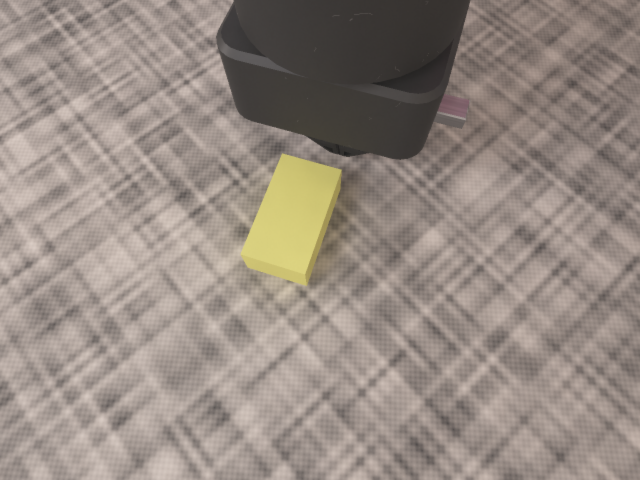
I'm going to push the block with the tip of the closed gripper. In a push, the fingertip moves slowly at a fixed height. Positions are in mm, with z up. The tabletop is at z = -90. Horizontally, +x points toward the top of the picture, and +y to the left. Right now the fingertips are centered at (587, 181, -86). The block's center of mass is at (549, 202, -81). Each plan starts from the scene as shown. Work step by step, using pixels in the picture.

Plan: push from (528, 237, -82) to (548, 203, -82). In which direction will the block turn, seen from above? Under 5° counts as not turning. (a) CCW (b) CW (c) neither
Center of mass: (294, 219)
Path: (210, 266) to (290, 222)
The line of the push goes through the center of mass.
The fingertip meets that side 49° from head-on, so it slides along it, and the force ends up right of the center of mass.
That turns it counterclockwise.
Answer: a

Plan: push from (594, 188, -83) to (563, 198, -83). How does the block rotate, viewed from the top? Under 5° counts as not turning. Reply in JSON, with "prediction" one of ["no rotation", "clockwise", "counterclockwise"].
Center of mass: (294, 219)
Path: (326, 134) to (304, 193)
The line of the push goes through the center of mass.
That leaves almost no lever to turn it.
Answer: {"prediction": "no rotation"}

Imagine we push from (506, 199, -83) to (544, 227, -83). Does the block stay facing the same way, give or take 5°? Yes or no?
Center of mass: (294, 219)
Path: (298, 319) to (236, 232)
Looking along the push, its line passes 24 mm left of the center of mass.
Pushing on the left turns it clockwise.
Answer: No

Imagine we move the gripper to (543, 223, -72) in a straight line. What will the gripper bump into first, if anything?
Path of the gripper's tip: (340, 151) to (242, 223)
Height above the table: 4 mm to 18 mm
After 15 mm, a finger hits the block at (293, 157).
Answer: The block

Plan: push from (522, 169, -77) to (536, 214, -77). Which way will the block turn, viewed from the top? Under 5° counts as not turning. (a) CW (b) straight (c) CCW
Center of mass: (294, 219)
Path: (373, 277) to (263, 244)
Looking along the push, its line passes 16 mm left of the center of mass.
Pushing on the left turns it clockwise.
Answer: a
